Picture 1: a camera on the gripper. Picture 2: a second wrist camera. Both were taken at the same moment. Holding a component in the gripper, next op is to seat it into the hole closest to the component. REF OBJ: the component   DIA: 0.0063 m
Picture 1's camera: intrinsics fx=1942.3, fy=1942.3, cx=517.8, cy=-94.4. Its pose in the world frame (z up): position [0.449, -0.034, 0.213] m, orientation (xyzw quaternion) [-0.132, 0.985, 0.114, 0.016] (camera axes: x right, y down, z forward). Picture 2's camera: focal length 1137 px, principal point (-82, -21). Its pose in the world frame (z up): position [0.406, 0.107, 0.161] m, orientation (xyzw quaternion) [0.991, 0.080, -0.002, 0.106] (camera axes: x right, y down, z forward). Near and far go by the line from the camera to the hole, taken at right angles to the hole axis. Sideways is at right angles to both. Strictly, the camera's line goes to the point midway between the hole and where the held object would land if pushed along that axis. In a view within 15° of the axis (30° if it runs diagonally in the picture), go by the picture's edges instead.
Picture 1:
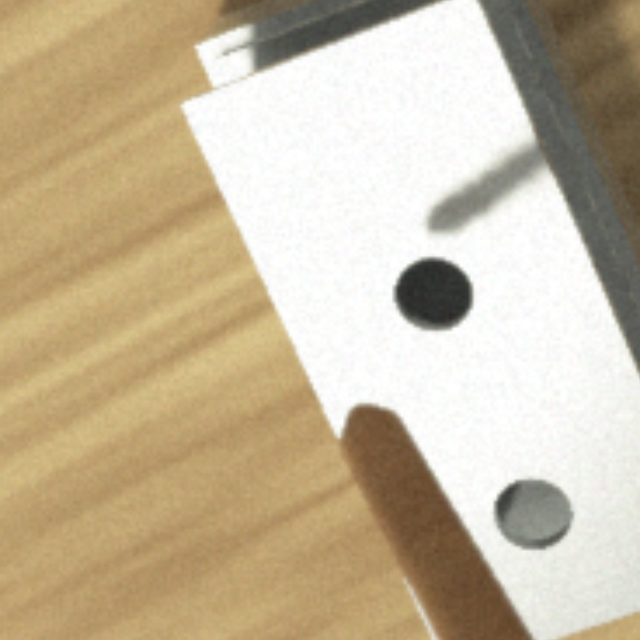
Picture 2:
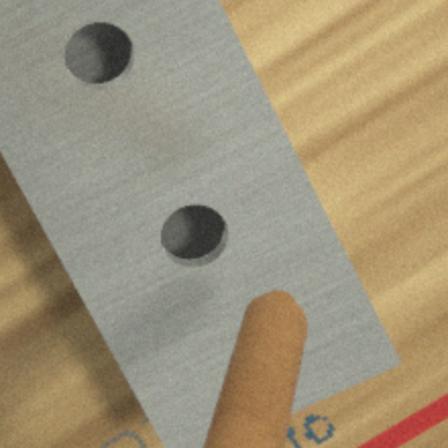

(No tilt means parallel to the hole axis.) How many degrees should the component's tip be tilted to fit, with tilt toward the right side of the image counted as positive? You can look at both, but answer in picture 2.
-20.5°
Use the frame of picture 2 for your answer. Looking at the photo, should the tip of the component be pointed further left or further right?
It should be pointed further left.
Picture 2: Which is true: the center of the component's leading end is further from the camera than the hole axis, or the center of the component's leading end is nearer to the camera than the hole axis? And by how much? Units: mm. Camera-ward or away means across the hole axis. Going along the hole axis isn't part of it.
0 mm
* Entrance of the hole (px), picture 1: (433, 294)
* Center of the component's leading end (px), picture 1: (362, 418)
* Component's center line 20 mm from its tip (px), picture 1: (423, 529)
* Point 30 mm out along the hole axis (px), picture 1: (398, 437)
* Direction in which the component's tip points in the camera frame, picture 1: [-0.33, -0.21, 0.92]
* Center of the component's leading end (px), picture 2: (280, 304)
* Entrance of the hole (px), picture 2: (194, 236)
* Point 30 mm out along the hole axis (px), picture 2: (259, 366)
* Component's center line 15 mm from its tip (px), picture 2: (260, 380)
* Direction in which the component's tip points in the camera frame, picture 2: [0.40, -0.22, 0.89]
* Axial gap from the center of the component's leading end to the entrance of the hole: 22 mm
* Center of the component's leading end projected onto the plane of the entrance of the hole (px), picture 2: (228, 216)
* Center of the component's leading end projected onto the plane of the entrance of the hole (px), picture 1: (392, 314)
